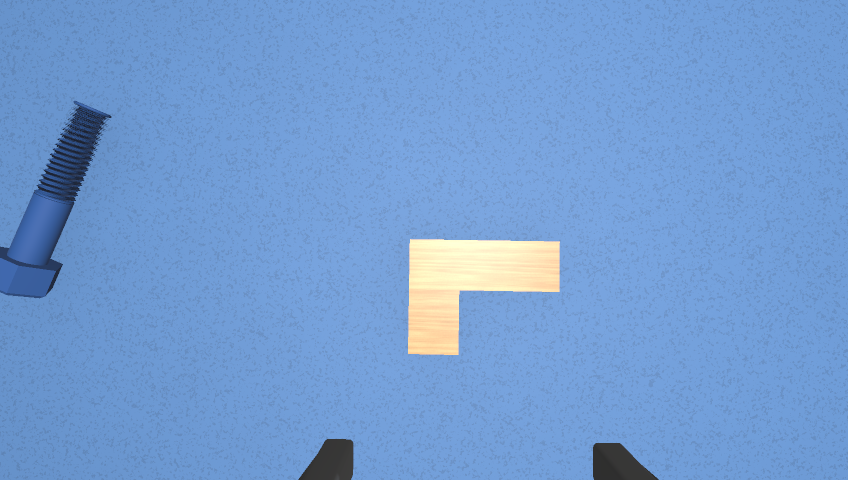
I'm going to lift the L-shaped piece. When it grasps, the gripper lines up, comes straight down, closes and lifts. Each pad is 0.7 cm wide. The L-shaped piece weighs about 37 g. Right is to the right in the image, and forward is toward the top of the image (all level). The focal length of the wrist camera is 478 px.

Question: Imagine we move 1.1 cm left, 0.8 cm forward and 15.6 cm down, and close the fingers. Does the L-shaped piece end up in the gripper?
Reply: Yes

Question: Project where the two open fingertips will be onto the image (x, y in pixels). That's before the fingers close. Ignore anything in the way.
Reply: (380, 328) and (485, 329)

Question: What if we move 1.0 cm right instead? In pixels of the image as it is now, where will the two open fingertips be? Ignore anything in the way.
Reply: (392, 458) and (632, 461)

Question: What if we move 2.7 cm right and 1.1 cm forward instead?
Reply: (460, 415) and (701, 419)

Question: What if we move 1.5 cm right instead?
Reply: (410, 458) and (650, 461)

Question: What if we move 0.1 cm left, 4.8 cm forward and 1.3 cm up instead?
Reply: (340, 274) and (603, 275)

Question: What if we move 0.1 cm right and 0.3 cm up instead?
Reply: (357, 462) and (602, 466)
